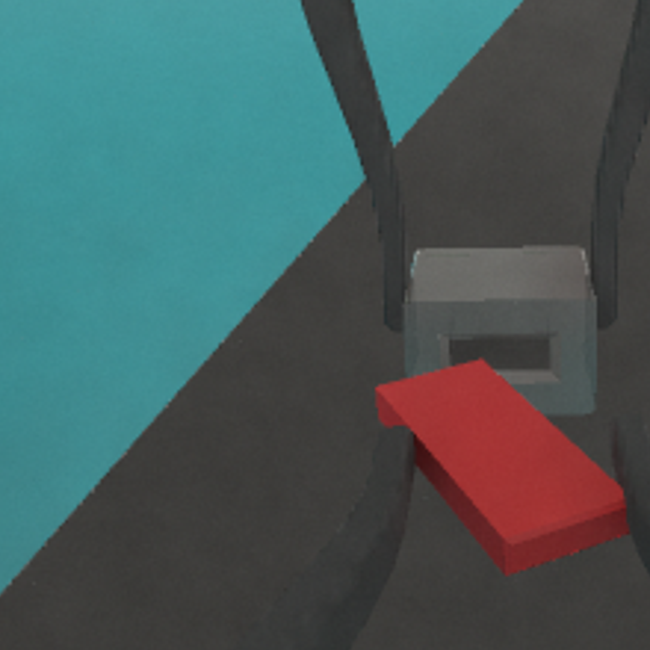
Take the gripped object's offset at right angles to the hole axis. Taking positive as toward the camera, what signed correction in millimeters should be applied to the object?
-9.3 mm

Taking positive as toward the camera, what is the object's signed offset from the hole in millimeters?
+9.3 mm

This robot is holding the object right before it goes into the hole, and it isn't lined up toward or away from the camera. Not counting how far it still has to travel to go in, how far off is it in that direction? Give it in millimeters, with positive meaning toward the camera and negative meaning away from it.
+9.3 mm

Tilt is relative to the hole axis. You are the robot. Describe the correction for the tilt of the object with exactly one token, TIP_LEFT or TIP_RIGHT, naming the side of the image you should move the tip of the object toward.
TIP_RIGHT

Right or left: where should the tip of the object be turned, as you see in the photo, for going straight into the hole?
right

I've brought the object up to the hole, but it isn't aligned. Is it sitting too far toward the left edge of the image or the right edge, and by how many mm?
The left edge, 11.6 mm

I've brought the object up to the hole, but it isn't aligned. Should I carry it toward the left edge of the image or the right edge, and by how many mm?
The right edge, 11.6 mm
